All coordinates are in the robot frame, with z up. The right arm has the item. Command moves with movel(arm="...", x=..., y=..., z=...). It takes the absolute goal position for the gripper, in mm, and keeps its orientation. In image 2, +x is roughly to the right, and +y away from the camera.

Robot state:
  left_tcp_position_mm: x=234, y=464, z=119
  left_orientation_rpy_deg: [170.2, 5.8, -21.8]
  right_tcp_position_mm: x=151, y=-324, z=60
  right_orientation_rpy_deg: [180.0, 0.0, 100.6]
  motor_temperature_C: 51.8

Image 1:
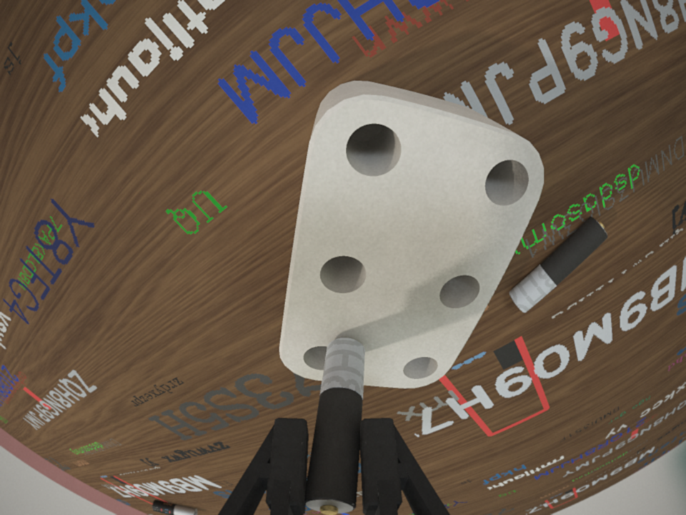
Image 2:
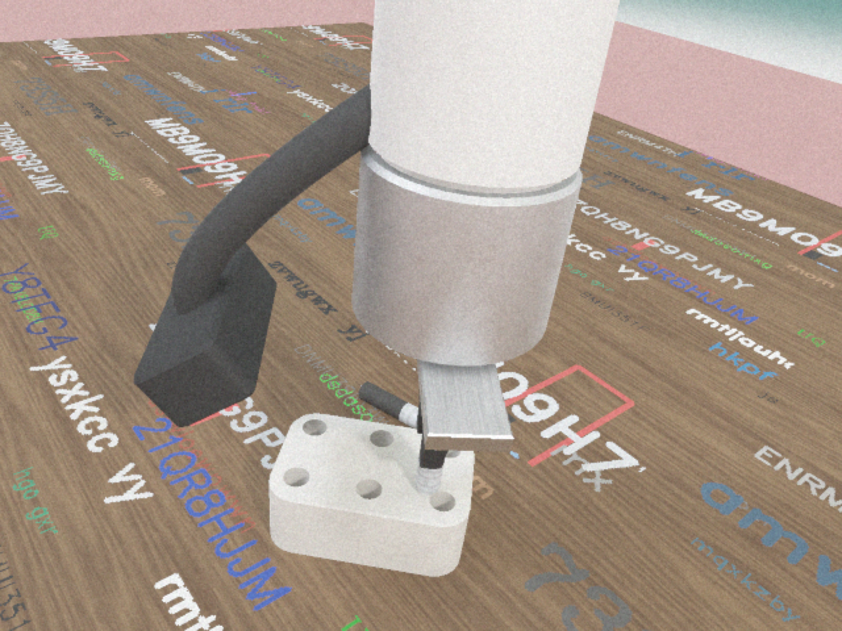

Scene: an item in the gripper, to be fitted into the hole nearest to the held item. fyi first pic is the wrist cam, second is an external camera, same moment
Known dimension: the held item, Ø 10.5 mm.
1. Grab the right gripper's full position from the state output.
x=151, y=-324, z=60

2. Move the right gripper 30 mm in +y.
movel(arm="right", x=151, y=-294, z=60)
